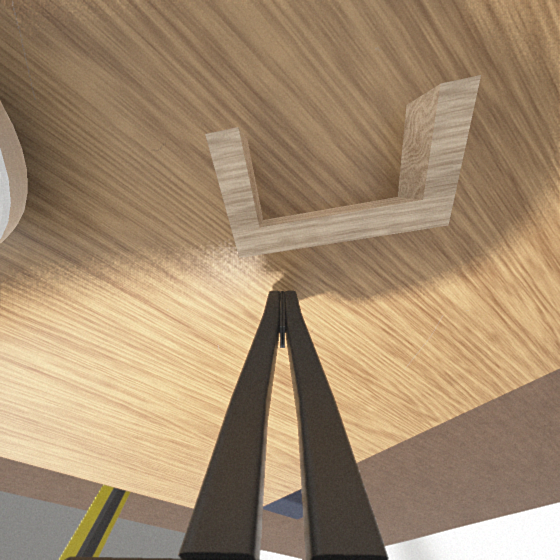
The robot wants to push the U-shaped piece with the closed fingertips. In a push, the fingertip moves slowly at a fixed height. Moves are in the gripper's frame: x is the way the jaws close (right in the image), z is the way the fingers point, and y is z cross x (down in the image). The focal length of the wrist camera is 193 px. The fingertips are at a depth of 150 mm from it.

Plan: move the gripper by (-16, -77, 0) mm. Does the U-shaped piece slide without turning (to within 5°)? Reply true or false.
false
